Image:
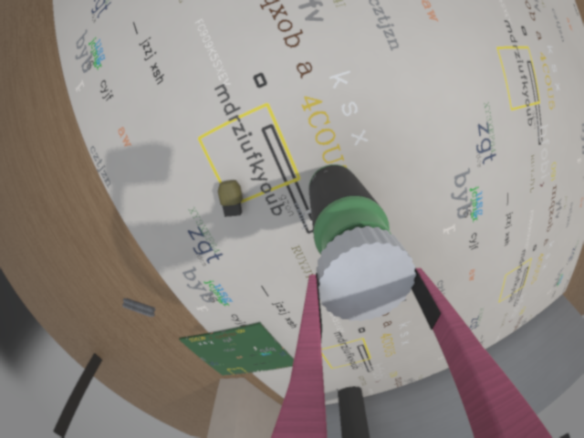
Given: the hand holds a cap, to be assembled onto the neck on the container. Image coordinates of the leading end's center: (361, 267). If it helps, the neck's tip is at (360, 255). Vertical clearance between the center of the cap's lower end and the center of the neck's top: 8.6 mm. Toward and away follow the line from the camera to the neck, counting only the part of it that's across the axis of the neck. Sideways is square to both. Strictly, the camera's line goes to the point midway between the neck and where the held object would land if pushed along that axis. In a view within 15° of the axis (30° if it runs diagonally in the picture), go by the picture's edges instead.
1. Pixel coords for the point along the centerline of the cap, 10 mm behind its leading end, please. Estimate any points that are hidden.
(366, 281)
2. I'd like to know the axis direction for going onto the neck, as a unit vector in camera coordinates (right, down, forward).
[0.01, -0.42, 0.91]
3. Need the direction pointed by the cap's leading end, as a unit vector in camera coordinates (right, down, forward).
[0.01, -0.39, 0.92]
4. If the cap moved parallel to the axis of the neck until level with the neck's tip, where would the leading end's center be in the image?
(357, 257)
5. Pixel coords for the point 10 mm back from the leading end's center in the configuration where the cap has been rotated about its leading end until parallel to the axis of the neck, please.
(366, 281)
